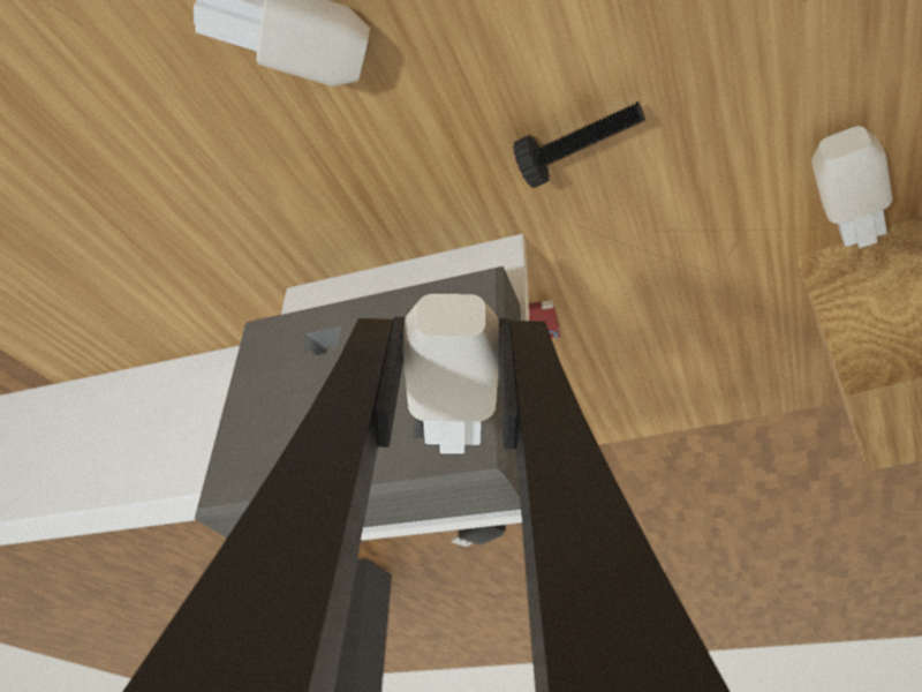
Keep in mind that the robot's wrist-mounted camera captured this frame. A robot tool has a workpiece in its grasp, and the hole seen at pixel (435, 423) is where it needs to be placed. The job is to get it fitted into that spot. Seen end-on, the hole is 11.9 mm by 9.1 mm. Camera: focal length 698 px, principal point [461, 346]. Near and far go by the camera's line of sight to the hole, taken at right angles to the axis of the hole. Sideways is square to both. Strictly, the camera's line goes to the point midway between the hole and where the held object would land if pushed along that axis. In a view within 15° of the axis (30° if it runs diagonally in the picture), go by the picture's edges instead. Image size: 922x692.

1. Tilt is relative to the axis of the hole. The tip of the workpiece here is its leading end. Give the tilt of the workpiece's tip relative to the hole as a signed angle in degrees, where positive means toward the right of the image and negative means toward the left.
-17°
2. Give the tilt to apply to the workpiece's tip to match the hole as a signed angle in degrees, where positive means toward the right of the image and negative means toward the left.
+17°
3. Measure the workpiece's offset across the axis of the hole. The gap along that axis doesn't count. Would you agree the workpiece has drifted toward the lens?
Yes
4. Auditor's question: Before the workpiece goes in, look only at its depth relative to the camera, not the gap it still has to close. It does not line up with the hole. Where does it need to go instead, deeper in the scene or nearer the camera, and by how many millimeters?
Deeper in the scene, 17.2 mm
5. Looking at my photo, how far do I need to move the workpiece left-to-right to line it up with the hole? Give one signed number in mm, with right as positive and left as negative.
-2.2 mm
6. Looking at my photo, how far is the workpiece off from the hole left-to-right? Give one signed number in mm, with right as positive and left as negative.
+2.2 mm
